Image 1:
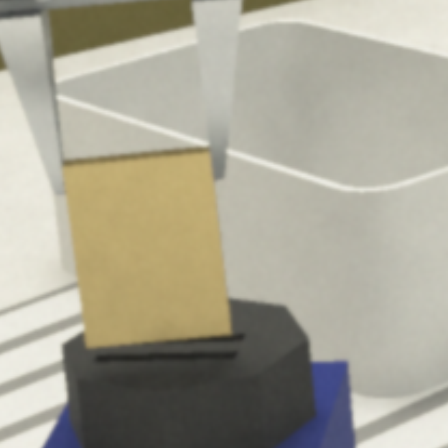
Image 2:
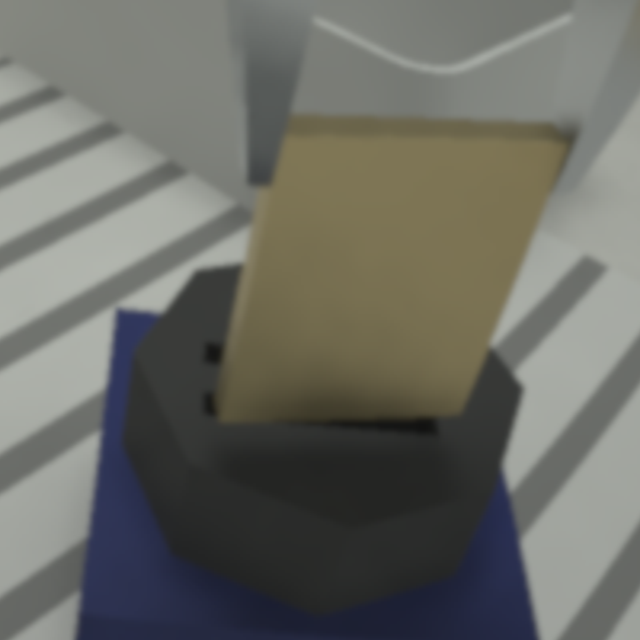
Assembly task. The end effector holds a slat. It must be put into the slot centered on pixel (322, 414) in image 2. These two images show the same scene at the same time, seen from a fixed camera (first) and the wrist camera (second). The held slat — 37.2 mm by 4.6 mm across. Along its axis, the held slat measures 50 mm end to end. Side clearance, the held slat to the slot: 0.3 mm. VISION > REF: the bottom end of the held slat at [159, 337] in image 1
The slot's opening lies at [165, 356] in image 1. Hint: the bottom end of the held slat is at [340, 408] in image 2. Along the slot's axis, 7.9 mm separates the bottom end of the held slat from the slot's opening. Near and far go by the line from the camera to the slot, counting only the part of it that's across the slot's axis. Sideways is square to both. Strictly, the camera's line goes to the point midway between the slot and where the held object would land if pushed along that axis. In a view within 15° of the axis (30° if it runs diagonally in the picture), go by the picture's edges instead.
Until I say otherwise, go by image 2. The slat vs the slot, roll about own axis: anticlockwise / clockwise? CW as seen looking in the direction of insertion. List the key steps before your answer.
Across its bottom, its midline runs from [216, 411] to [455, 404]
Matched to the slot, that would run from [215, 396] to [459, 418]
So it's rolled about 9° anticlockwise
Final answer: anticlockwise
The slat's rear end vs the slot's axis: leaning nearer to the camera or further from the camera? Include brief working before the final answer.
If it were straight, the slat would be seen about 48° from end-on
It's seen about 44° from end-on
Its rear end leans 48 - 44 = 4° nearer to the camera, so its bottom points further from the camera
Final answer: nearer
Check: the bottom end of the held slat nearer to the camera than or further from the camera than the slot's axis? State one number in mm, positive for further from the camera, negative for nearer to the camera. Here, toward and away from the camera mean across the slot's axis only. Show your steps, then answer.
Image 2: bottom at [340, 408], slot at [322, 414]
Image 1: bottom at [159, 337], slot at [165, 356]
Let g be the gap along the axis, d the offset away from image 2's camera, and s the offset to the right in image 2
s ≈ 2.3 mm
In image 2 it looks 1.6 mm out along the axis: 0.74 g + 0.68 d - 0.01 s = 1.6
In image 1 it looks 4.9 mm out along the axis: 0.93 g + 0.32 d - 0.18 s = 4.9
Solving: g = 7.8 mm, d = -6.1 mm
Final answer: -6.1
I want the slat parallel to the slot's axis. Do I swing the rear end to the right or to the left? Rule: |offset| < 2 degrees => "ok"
ok
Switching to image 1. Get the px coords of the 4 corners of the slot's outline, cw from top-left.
[96, 354], [238, 351], [235, 358], [92, 362]
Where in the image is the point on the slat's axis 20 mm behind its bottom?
[150, 265]
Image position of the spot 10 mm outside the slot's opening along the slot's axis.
[161, 320]
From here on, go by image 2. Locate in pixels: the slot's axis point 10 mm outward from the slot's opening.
[336, 367]
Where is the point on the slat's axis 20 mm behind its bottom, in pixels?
[372, 310]
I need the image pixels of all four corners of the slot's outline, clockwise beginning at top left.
[203, 391], [435, 413], [439, 436], [202, 414]
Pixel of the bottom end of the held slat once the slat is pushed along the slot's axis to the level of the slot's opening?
[328, 445]
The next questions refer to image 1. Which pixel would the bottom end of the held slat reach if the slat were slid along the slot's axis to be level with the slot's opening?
[162, 366]
